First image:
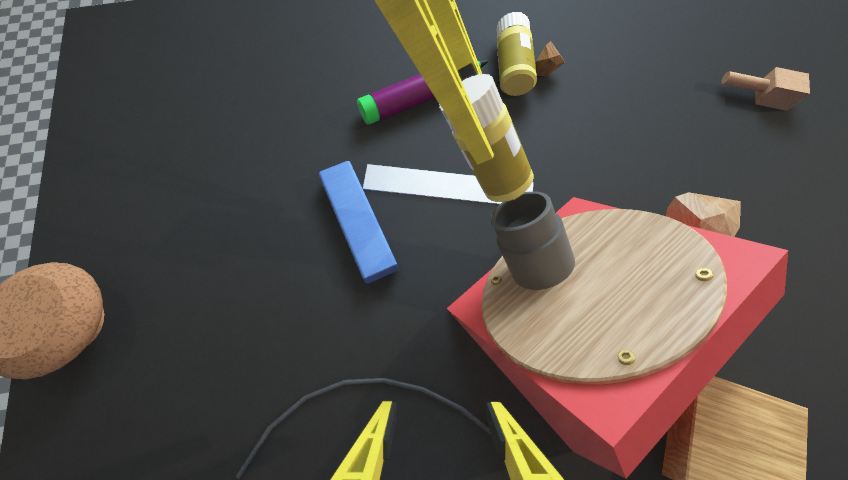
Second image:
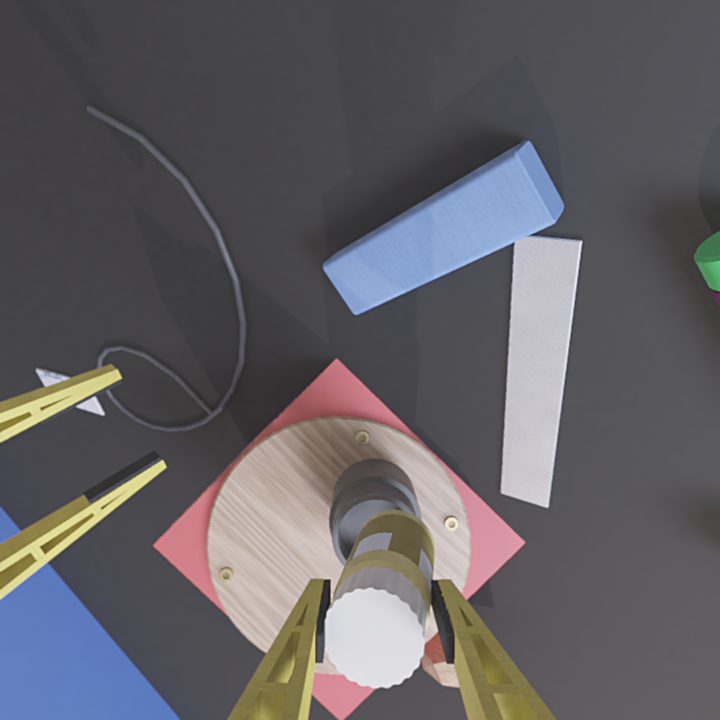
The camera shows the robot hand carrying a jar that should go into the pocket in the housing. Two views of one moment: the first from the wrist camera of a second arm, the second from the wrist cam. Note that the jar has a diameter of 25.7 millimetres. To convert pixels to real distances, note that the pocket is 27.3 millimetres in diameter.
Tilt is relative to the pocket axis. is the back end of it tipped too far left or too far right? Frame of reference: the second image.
left

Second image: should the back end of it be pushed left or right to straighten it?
right

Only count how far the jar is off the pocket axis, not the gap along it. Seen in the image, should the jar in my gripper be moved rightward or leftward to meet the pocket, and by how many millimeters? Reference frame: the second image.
Leftward, 6.7 mm

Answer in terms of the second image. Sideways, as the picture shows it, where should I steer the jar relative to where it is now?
Further left

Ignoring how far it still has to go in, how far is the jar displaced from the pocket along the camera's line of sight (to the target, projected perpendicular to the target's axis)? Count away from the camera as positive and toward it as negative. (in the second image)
-1.2 mm

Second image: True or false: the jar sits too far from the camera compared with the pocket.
False
